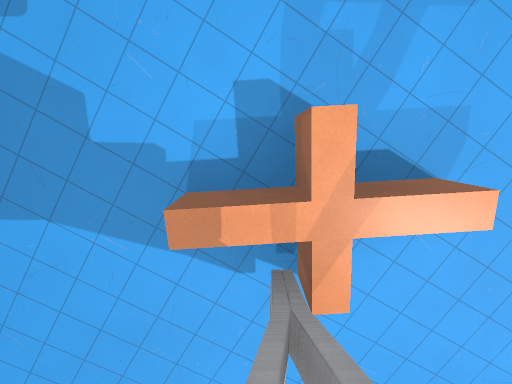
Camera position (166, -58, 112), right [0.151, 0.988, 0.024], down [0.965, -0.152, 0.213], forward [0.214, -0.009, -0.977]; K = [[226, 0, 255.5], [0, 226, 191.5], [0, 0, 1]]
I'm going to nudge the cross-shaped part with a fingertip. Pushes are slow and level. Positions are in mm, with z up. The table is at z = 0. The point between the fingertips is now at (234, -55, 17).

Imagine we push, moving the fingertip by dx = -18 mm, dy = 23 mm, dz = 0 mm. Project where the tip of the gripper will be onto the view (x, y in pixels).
(325, 245)

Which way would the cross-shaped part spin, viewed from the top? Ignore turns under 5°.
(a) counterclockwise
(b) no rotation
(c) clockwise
a
